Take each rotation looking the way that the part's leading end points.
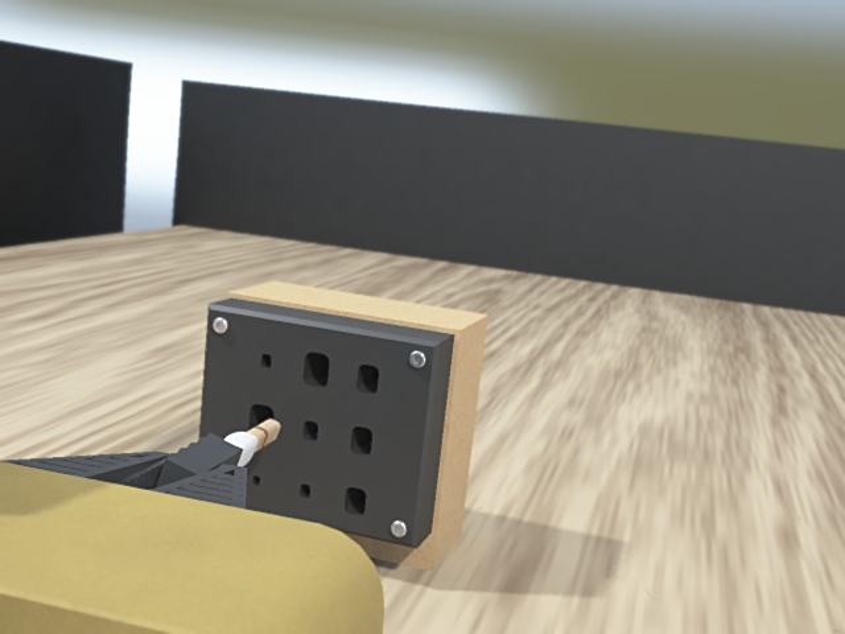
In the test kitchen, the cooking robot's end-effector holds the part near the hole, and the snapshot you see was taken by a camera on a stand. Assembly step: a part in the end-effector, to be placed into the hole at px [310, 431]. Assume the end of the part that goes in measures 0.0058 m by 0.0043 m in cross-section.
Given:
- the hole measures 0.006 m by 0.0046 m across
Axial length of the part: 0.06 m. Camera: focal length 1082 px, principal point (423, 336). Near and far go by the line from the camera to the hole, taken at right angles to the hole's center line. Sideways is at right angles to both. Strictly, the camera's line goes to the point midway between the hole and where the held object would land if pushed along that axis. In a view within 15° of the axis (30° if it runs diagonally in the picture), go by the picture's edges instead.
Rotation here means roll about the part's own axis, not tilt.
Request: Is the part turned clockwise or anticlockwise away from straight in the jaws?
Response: Clockwise

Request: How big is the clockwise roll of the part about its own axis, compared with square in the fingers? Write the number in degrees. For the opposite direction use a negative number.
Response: 17
